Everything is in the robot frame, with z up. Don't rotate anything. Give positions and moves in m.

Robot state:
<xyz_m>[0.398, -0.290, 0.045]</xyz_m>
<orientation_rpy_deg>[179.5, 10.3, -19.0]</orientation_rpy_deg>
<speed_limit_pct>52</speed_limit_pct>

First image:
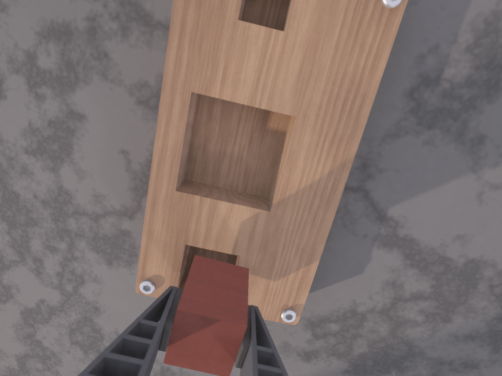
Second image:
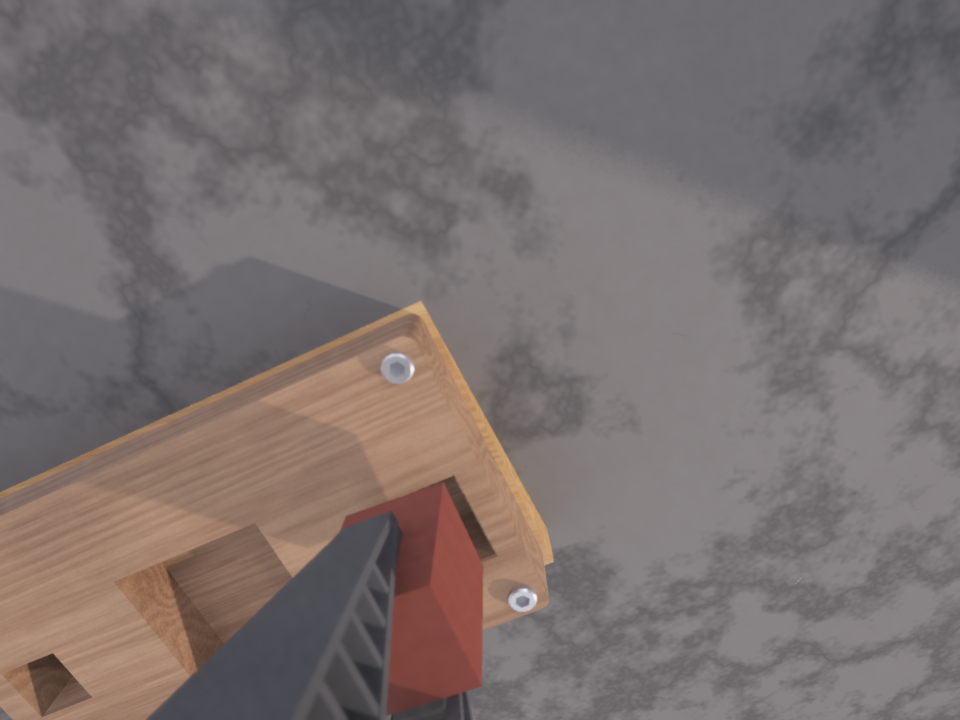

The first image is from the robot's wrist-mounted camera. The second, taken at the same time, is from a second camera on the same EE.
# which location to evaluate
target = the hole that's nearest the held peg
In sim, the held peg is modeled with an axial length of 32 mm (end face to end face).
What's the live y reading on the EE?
-0.290 m
